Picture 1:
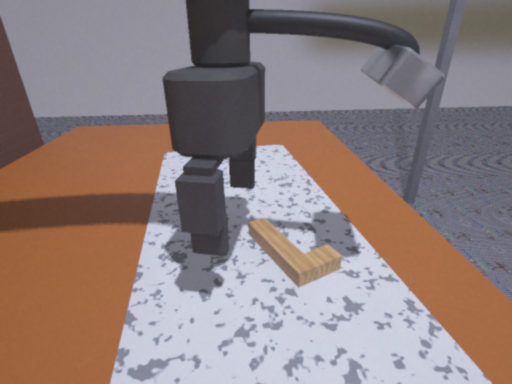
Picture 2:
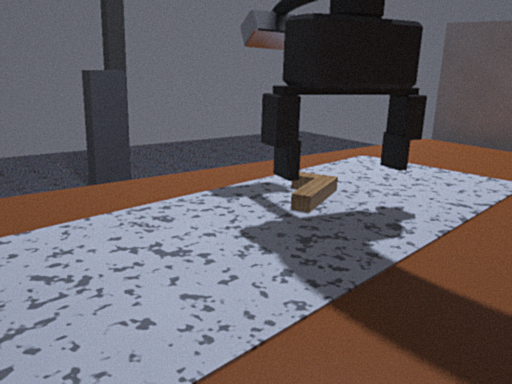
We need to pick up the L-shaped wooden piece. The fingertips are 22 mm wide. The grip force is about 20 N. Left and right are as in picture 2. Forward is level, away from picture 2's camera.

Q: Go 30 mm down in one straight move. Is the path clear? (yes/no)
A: yes
